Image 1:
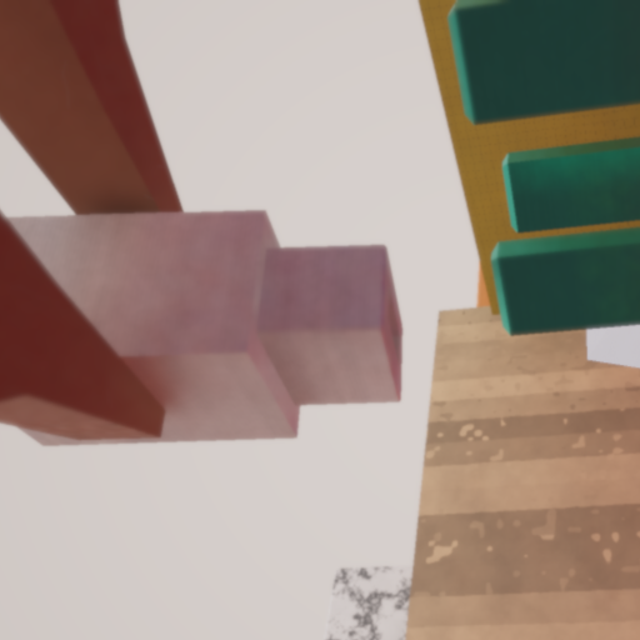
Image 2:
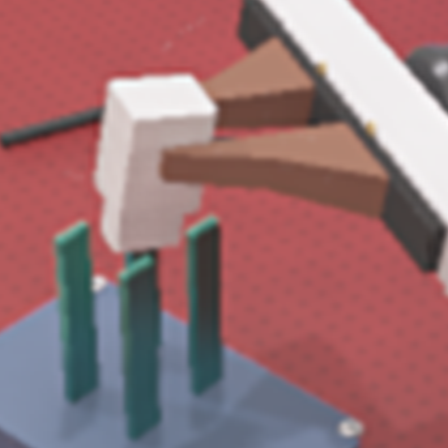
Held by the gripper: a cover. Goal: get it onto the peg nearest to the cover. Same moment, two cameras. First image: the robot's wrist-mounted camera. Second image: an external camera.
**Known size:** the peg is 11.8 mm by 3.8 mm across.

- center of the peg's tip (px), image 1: (497, 290)
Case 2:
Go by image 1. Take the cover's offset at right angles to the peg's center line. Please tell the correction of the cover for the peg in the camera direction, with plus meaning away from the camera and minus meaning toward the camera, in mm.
+2.5 mm
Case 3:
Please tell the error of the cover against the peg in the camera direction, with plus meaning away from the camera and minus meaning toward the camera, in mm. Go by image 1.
-2.5 mm
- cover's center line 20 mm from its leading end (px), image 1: (234, 332)
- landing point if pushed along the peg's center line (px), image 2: (142, 273)
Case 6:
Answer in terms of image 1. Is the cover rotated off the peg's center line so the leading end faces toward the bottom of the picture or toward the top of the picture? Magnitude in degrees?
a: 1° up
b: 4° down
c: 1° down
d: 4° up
b
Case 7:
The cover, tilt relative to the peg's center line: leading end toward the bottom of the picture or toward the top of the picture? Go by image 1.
down
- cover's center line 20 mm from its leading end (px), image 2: (149, 179)
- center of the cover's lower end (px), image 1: (394, 327)
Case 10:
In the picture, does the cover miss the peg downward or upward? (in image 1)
It misses downward in the picture.
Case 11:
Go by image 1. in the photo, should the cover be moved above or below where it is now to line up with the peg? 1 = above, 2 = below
1
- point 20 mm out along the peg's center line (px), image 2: (133, 210)
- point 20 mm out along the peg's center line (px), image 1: (345, 305)
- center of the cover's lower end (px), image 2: (140, 237)
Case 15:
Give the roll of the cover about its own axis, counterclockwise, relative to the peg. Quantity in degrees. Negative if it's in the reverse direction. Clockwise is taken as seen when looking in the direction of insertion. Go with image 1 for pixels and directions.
-24
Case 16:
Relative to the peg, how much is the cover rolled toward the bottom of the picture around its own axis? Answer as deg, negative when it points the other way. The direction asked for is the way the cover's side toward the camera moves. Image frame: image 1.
24
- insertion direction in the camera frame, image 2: [-0.06, 0.83, 0.56]
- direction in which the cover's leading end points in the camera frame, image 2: [-0.22, 0.84, 0.50]
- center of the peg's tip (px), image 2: (136, 265)
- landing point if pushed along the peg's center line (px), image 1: (497, 318)
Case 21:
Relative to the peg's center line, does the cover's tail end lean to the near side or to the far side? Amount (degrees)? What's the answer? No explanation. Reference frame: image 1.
near side, 9°
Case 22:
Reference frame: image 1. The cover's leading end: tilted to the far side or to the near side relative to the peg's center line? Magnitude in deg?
far side, 9°
